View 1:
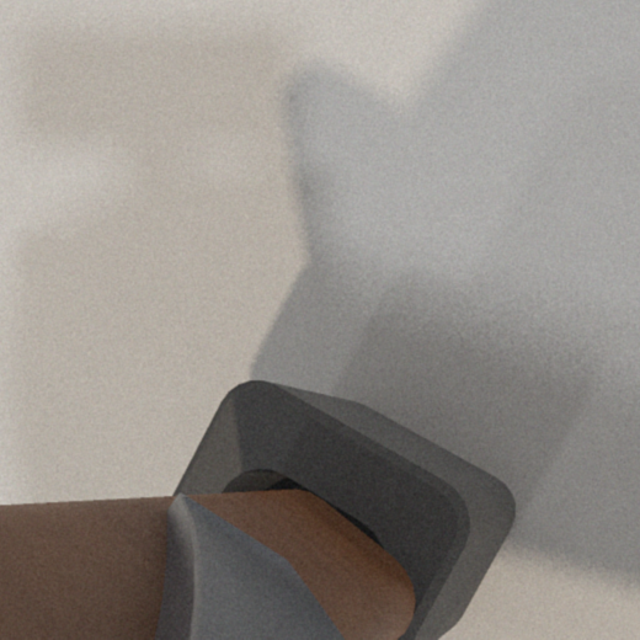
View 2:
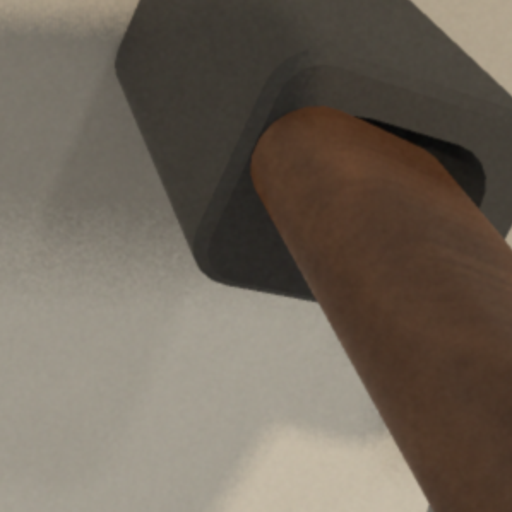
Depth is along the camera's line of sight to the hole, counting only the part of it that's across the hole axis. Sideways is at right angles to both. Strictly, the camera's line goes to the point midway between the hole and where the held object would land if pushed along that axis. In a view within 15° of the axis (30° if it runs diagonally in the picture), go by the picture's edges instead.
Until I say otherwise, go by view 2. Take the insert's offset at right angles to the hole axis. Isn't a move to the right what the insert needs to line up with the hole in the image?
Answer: Yes
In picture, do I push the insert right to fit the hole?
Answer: Yes
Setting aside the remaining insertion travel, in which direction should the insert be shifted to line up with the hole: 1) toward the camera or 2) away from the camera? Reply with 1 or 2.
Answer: 2
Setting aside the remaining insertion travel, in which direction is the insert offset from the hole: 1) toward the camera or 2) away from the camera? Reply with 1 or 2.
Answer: 1
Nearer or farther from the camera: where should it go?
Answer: farther
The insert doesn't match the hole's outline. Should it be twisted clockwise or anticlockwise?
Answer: anticlockwise
